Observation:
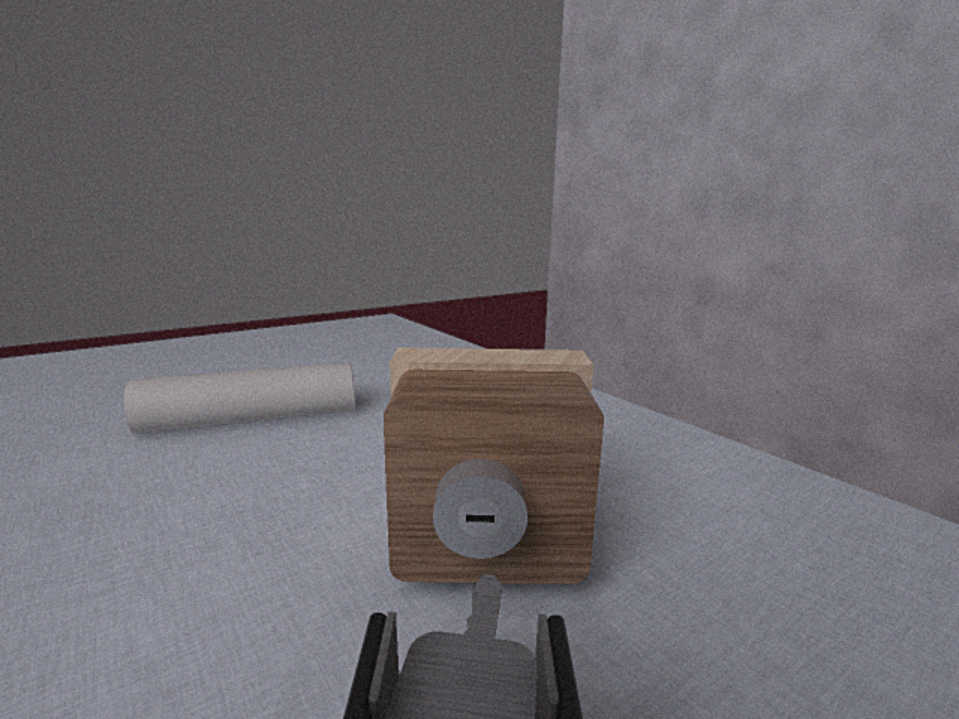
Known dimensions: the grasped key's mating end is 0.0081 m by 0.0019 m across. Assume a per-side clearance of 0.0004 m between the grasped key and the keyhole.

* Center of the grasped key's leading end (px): (488, 577)
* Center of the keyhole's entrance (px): (480, 518)
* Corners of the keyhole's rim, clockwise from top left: (466, 514), (494, 515), (494, 522), (466, 522)
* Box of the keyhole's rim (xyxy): [466, 514, 494, 522]
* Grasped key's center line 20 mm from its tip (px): (476, 637)
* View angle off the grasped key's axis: 40 degrees
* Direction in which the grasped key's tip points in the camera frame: [0.15, -0.27, 0.95]
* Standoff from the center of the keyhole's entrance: 25.4 mm
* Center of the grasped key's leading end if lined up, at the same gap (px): (480, 575)
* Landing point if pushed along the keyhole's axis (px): (486, 520)
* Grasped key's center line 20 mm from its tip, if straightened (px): (490, 639)
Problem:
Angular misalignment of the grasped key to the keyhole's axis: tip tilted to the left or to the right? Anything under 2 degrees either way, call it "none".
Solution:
Right
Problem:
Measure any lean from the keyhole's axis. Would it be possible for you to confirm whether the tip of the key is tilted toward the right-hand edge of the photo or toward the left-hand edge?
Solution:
It is tilted toward the right-hand edge.
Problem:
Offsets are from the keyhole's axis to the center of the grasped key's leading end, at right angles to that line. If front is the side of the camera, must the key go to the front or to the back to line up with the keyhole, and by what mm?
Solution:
To the front, 0.8 mm.
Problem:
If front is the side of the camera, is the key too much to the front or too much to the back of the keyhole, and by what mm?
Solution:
Too much to the back, 0.8 mm.
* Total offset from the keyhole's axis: 2.1 mm
